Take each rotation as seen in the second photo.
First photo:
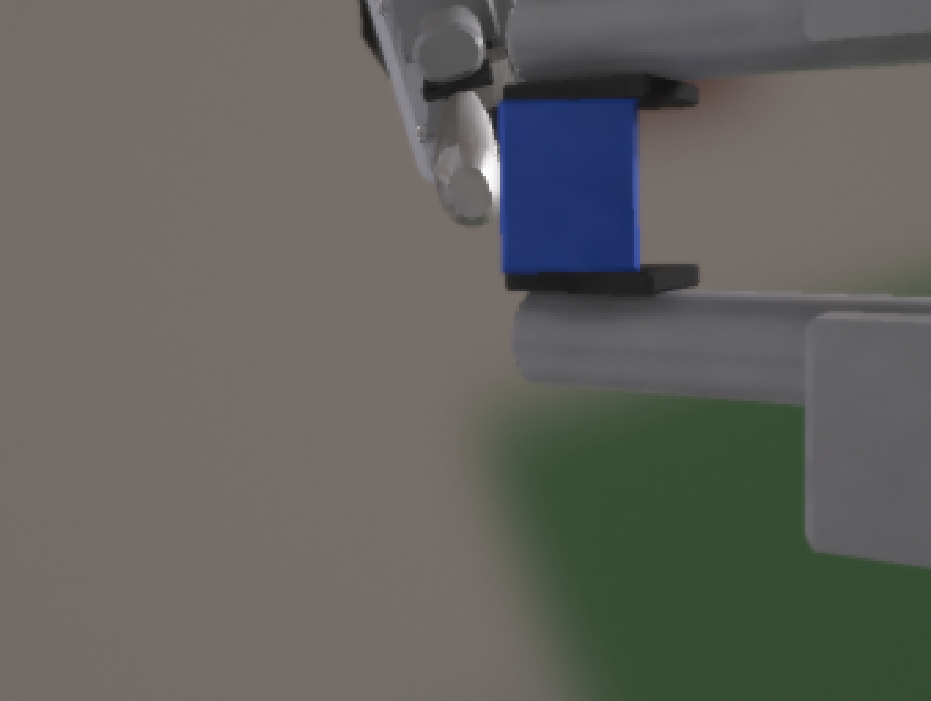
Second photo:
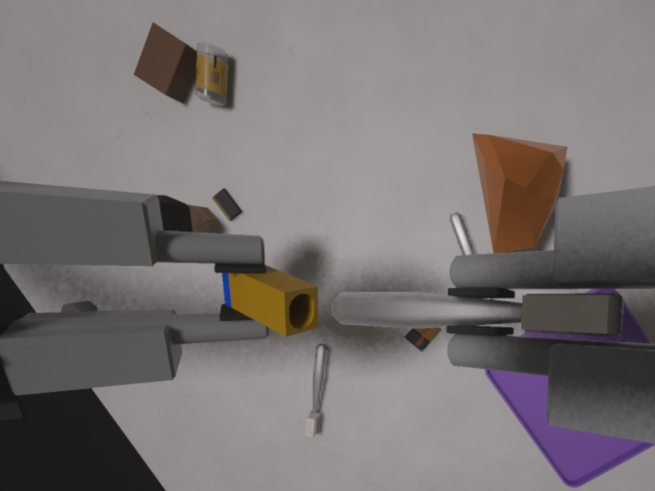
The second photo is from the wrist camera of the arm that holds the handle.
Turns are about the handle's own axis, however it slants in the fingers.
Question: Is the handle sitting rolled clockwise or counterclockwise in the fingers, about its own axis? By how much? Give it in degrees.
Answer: 0°
